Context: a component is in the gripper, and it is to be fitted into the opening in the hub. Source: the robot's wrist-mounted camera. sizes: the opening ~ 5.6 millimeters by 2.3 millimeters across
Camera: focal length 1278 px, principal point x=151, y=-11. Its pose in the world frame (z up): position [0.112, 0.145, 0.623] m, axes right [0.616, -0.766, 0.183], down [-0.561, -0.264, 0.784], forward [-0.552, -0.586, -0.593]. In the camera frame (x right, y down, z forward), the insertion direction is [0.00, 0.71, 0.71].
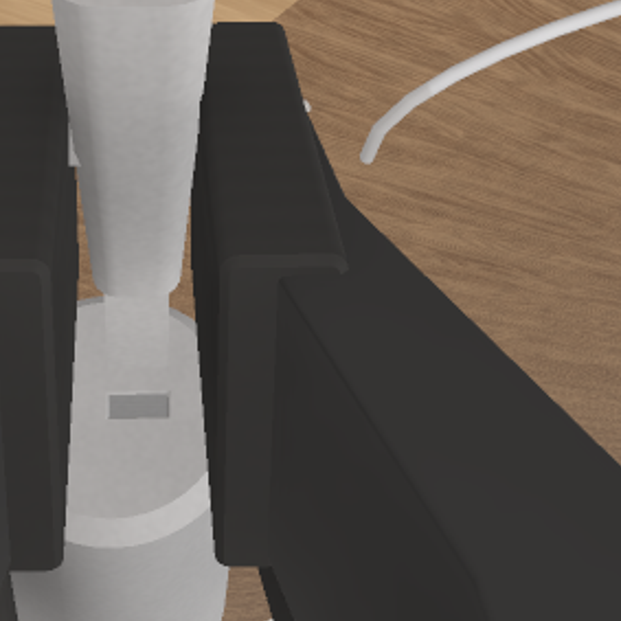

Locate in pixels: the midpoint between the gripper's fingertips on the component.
x=133, y=152

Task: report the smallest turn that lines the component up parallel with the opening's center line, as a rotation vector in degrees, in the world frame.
[0, 0, 0]

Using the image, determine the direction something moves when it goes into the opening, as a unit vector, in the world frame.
[-0.79, -0.60, 0.13]

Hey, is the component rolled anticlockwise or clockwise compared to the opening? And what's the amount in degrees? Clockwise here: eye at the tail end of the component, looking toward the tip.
0°

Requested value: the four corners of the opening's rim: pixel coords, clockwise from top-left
x=108, y=393, x=167, y=392, x=167, y=415, x=108, y=416

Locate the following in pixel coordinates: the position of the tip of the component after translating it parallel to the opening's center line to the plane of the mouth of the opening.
x=138, y=404

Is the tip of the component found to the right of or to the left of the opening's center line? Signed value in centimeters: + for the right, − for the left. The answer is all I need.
0.00

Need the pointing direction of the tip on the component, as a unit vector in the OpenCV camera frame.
[0.00, 0.70, 0.71]

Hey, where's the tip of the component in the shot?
x=137, y=357

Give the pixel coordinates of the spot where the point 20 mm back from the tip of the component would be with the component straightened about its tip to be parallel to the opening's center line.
x=136, y=230

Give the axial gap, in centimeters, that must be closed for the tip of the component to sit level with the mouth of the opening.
0.90 cm

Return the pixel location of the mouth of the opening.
x=138, y=404
